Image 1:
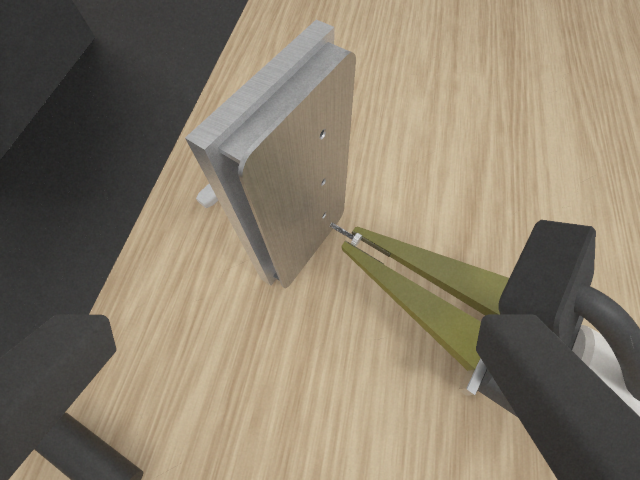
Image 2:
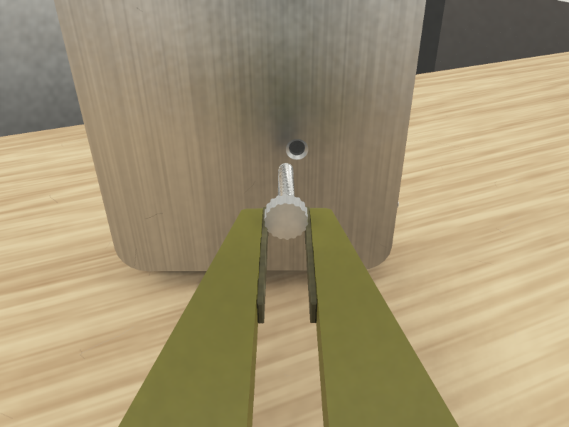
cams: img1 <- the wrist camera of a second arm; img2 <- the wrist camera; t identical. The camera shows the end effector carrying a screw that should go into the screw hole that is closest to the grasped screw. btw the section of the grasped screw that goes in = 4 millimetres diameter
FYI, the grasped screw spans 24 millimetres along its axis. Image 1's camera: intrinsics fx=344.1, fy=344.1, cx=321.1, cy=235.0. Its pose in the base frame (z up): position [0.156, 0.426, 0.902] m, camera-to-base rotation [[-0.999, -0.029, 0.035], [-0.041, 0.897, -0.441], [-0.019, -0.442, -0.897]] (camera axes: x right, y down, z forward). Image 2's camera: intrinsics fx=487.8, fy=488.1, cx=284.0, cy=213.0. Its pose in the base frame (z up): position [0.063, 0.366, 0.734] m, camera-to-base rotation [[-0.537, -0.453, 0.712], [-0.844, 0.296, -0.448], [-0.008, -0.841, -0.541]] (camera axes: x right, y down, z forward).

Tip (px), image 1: (331, 224)
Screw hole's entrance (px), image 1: (324, 214)
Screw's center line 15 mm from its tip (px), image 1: (347, 234)
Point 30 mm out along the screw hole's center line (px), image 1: (358, 235)
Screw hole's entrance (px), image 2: (297, 149)
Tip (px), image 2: (285, 169)
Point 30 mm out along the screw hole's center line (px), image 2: (300, 208)
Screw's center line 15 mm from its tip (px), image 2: (286, 199)
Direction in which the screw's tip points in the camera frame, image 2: [0.00, -0.54, 0.84]
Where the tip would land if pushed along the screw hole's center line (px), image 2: (285, 156)
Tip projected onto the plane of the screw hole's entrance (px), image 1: (322, 219)
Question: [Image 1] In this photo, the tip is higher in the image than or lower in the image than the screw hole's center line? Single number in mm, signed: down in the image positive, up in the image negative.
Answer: 3.6
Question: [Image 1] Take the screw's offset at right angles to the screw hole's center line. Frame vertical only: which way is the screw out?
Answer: Toward the bottom
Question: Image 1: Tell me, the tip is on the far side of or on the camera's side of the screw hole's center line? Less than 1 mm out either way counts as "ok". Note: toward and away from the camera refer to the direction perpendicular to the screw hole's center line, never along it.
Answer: ok
